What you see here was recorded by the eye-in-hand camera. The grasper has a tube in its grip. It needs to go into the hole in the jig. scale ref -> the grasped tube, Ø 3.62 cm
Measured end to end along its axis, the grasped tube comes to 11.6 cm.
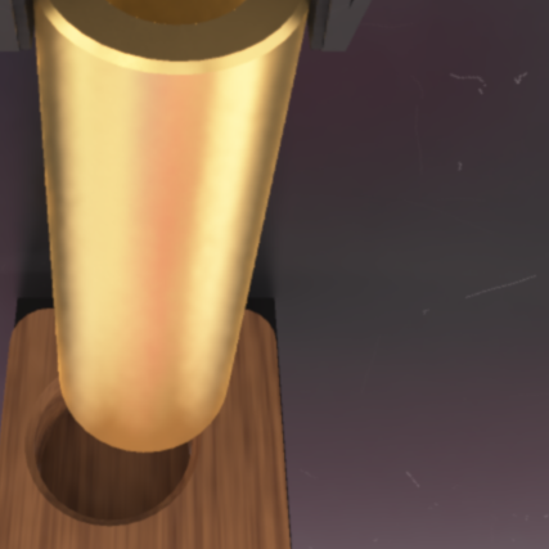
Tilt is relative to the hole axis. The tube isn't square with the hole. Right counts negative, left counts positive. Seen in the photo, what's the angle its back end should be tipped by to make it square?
2.9°
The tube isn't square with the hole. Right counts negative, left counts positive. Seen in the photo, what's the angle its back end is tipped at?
-2.9°
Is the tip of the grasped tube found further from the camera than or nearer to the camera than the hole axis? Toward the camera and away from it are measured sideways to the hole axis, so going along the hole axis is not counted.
Further
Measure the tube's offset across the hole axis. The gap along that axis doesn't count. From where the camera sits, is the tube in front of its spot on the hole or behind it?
behind
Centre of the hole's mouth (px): (112, 436)
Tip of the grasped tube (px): (144, 369)
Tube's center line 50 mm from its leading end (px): (153, 242)
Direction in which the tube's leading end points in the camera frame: [-0.05, 0.62, 0.78]
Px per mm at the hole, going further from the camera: 4.1
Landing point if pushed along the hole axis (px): (146, 423)
